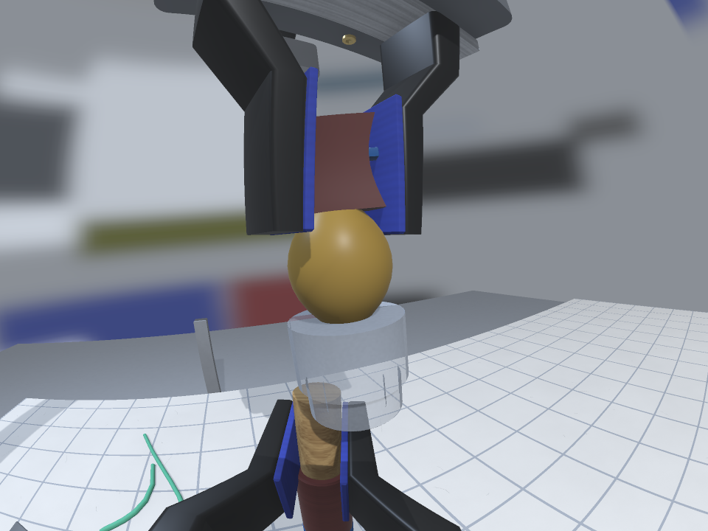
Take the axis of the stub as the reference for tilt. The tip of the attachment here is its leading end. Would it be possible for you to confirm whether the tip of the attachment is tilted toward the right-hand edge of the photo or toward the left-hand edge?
It is tilted toward the right-hand edge.

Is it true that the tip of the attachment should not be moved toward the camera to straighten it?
No

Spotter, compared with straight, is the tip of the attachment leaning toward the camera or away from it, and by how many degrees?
Away from the camera, 2.7°

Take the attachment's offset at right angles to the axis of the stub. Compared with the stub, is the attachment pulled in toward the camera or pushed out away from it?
Pulled in

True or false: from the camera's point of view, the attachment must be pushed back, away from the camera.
True

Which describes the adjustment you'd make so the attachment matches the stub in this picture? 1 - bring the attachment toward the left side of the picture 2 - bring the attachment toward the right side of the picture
1

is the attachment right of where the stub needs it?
yes
